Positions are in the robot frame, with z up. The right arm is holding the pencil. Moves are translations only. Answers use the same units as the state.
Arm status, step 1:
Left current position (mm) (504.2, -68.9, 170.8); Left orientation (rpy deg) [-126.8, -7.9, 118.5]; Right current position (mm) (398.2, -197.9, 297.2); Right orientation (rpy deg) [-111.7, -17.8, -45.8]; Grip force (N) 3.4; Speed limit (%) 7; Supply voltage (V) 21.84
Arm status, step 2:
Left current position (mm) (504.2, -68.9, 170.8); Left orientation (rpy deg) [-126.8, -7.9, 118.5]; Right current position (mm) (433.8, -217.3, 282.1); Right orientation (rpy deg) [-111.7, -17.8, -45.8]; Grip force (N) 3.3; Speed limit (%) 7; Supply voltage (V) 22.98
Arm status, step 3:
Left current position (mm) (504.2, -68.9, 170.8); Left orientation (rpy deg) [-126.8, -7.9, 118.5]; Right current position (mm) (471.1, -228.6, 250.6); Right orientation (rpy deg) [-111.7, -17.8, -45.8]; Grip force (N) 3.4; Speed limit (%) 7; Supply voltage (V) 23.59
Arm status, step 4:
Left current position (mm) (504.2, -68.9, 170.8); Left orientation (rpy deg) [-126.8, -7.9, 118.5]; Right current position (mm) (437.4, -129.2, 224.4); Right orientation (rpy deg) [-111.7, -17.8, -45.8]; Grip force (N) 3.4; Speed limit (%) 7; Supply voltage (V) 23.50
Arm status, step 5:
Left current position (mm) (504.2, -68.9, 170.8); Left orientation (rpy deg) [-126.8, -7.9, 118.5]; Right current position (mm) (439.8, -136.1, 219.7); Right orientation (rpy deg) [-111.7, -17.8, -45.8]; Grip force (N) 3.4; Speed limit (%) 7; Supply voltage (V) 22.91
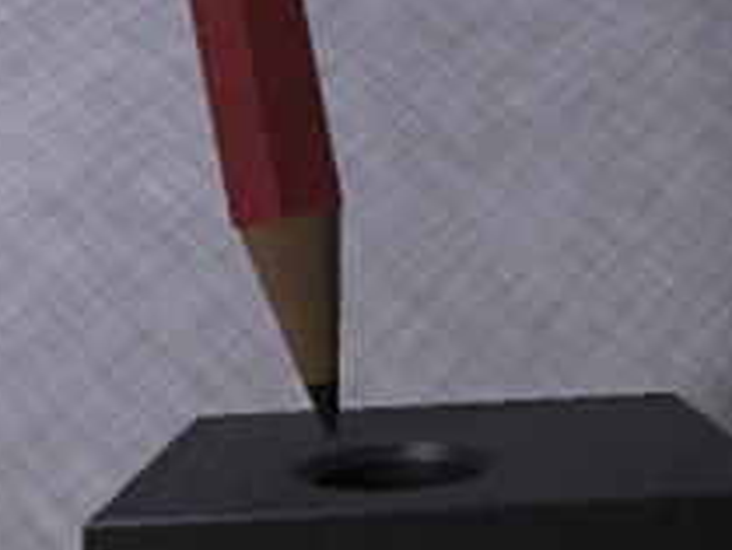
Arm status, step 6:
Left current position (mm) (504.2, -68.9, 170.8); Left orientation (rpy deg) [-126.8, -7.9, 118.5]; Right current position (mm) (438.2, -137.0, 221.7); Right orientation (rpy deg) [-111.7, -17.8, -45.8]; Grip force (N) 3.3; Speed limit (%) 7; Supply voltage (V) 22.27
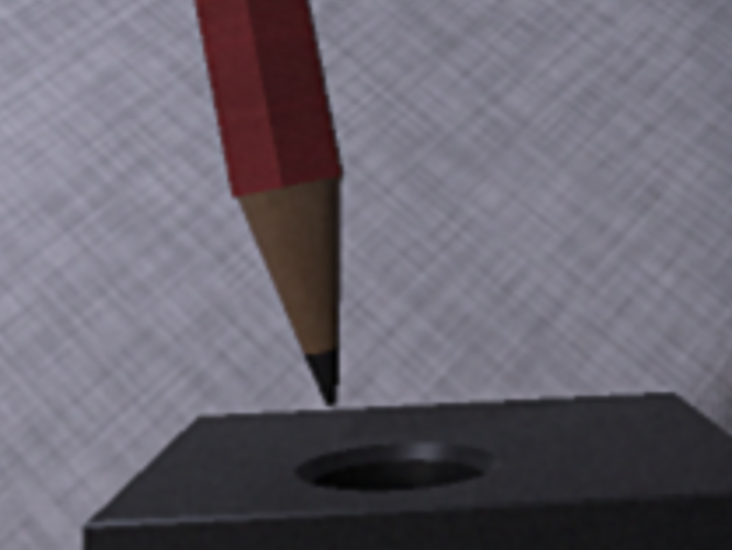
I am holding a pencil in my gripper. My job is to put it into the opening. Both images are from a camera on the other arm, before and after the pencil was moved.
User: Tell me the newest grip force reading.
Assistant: 3.3 N

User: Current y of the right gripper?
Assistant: -137.0 mm
